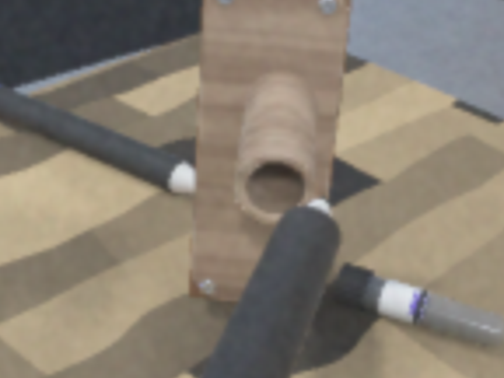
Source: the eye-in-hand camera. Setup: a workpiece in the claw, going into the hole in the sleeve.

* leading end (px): (323, 199)
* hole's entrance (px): (275, 190)
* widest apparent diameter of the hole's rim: 60 px
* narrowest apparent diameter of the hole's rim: 51 px
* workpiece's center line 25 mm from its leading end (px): (298, 258)
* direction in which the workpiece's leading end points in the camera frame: [0.34, -0.53, 0.77]
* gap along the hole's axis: 15 mm
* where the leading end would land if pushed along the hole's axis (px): (323, 163)
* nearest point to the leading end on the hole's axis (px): (272, 227)
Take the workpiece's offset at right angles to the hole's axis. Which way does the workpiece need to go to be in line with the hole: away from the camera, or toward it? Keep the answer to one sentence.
It needs to go away from the camera.
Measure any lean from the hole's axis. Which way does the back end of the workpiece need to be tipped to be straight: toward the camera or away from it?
The back end needs to be tipped away from the camera.
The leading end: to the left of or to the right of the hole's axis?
right
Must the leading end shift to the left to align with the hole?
yes
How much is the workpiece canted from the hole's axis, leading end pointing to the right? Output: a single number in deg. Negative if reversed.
11
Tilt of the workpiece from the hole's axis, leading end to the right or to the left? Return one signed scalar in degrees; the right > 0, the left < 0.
11
